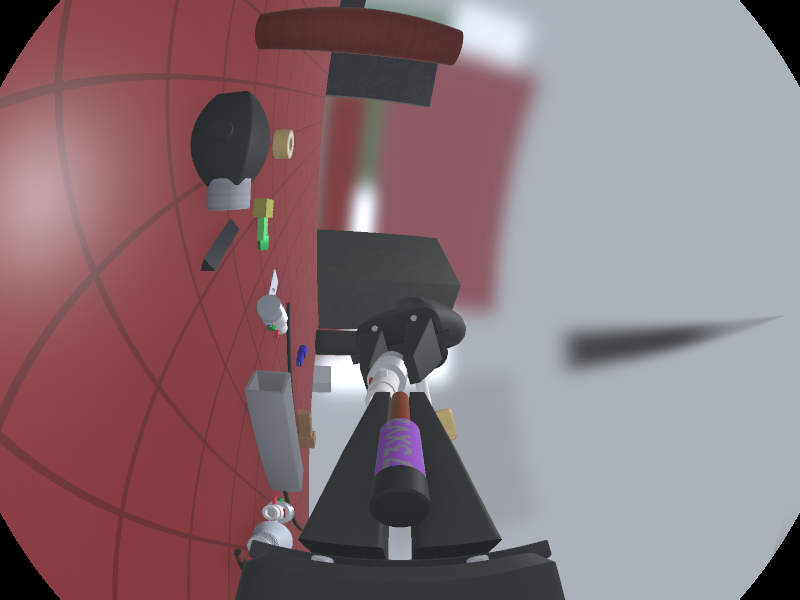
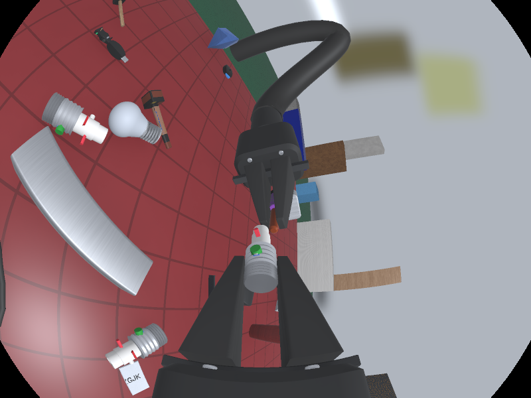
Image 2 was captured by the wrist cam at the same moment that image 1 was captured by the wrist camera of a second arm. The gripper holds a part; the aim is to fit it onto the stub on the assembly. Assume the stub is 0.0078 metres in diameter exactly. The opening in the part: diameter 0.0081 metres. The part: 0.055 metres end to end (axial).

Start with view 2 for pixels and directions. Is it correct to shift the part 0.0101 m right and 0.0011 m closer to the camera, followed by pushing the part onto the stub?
No. Swing the part's tail end 5.3 deg left, pivoting on its leading end. Then make that move, and push it straight on.
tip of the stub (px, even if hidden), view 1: (399,398)
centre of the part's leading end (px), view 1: (378,402)
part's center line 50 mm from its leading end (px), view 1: (391,368)
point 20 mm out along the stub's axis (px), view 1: (399,383)
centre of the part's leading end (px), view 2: (261,230)
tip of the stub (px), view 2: (273,230)
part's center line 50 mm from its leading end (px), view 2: (260,278)
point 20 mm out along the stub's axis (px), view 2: (272,246)
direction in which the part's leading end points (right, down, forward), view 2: [-0.02, -0.44, 0.90]
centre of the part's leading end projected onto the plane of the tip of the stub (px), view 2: (261,230)
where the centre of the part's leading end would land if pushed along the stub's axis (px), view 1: (378,402)
